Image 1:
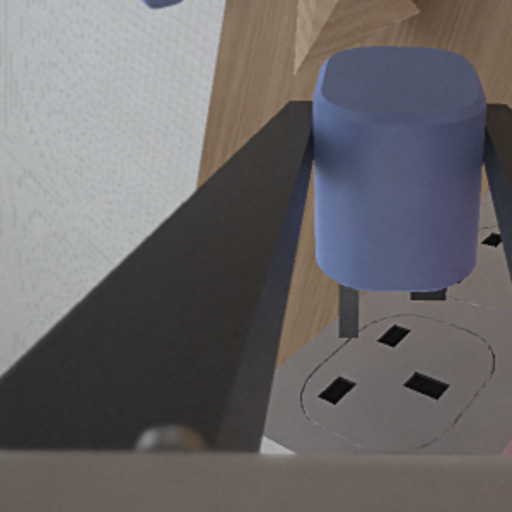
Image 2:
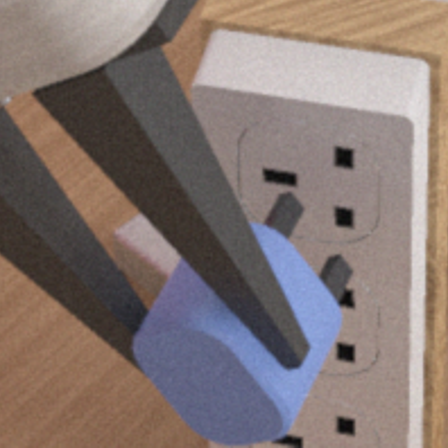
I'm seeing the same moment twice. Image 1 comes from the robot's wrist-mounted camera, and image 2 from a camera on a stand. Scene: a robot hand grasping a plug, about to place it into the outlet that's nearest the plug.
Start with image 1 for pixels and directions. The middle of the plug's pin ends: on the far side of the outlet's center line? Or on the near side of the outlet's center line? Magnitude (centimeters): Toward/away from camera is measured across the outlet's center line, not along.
0.0 cm
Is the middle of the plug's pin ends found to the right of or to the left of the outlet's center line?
right
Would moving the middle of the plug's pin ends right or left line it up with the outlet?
left
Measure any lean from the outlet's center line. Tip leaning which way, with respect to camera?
Away from the camera.
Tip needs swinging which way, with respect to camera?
Toward the camera.
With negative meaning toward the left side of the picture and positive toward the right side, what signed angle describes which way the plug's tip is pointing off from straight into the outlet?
-7°
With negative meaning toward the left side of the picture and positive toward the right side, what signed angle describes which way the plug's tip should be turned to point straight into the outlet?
+7°
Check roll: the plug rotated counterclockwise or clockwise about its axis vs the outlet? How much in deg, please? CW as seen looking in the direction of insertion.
36 degrees counterclockwise
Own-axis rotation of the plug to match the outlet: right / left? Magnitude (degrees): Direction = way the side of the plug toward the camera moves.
36 degrees left
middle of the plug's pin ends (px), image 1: (394, 296)
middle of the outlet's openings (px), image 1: (399, 374)
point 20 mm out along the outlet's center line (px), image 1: (390, 297)
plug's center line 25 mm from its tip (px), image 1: (396, 197)
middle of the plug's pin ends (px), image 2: (289, 238)
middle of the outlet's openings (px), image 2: (308, 182)
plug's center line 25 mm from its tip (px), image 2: (252, 307)
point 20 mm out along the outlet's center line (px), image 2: (291, 236)
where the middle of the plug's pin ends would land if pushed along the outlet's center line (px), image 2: (306, 184)
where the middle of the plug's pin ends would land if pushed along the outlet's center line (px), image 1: (403, 372)
